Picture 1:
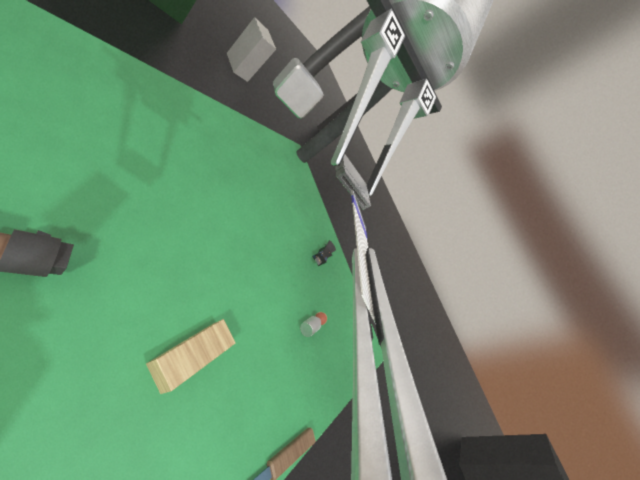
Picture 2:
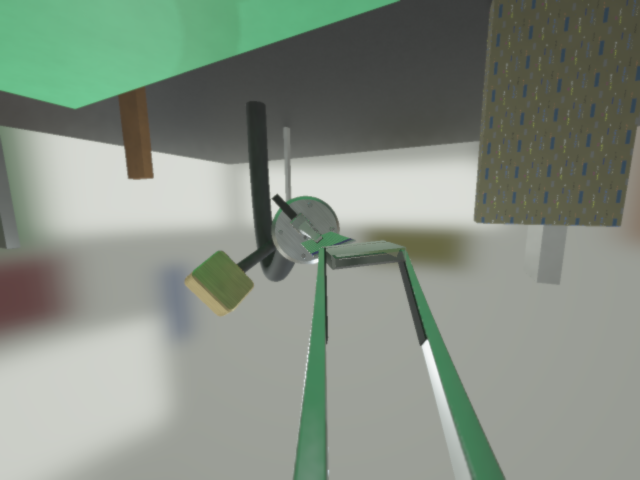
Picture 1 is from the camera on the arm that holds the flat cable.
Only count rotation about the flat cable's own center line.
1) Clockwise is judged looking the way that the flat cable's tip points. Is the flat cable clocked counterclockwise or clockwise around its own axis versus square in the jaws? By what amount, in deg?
Counterclockwise, 23°
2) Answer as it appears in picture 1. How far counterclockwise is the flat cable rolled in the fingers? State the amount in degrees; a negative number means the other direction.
23
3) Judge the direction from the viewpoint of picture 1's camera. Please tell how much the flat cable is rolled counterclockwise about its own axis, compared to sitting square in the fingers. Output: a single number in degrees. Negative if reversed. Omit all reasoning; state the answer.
23
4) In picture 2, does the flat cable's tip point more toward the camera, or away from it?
Toward
